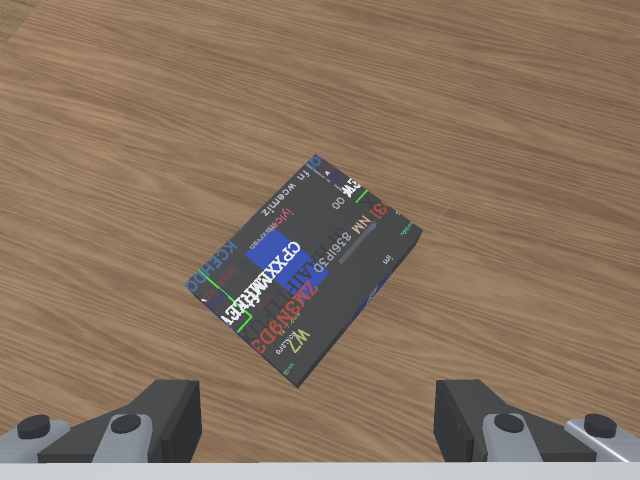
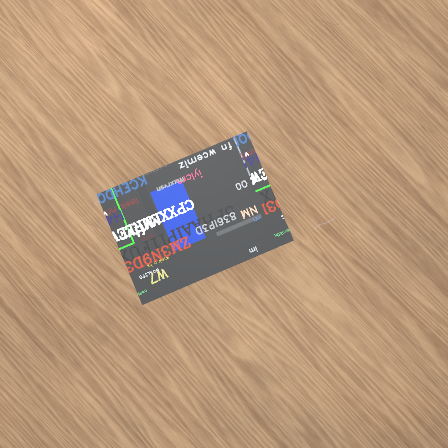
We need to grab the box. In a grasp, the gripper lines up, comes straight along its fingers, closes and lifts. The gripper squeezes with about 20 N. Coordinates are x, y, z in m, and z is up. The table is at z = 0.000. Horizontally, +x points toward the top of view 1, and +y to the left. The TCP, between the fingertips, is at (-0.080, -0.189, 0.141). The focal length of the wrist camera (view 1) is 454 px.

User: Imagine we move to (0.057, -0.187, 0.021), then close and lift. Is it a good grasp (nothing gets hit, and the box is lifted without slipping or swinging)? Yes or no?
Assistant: No

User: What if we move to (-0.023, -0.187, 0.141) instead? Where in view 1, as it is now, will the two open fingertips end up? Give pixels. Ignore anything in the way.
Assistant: (214, 173) and (403, 173)

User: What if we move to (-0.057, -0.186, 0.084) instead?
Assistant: (236, 346) and (378, 346)

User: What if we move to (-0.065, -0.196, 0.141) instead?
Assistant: (236, 335) and (456, 335)

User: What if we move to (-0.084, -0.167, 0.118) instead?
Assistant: (133, 431) and (327, 431)

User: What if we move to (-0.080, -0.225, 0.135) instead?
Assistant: (368, 407) and (588, 407)

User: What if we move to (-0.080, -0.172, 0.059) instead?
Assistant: (205, 418) and (335, 417)

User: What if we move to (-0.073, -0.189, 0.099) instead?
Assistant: (236, 391) and (399, 390)
